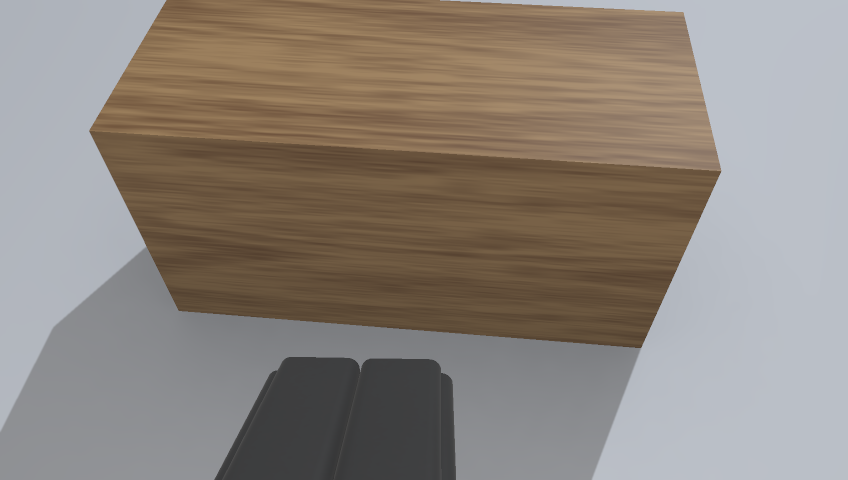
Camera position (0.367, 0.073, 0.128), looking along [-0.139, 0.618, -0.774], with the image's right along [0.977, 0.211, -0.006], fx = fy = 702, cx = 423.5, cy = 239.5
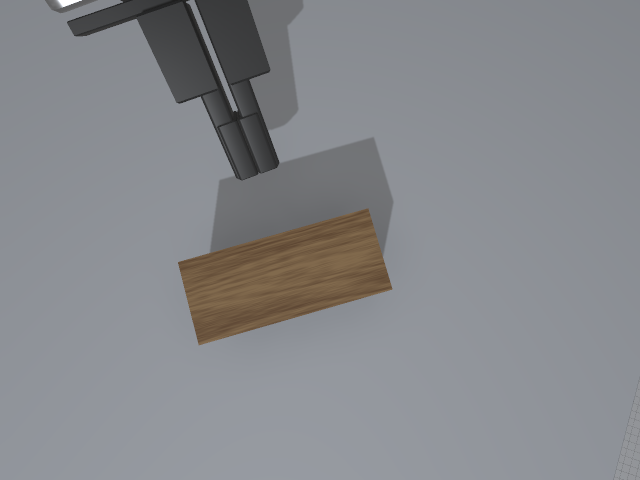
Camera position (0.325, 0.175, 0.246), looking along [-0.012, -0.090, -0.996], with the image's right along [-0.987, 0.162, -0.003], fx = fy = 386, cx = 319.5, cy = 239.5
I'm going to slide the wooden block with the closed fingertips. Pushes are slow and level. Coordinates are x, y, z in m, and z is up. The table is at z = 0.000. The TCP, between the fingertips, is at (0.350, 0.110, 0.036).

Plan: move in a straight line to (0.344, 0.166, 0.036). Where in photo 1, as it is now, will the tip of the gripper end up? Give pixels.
(413, 159)

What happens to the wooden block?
It slides along with almost no turn.

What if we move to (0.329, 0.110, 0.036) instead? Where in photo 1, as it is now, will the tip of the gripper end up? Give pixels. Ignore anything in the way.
(217, 414)

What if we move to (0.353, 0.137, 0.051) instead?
(425, 232)

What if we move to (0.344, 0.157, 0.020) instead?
(404, 247)

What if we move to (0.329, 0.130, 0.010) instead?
(295, 375)
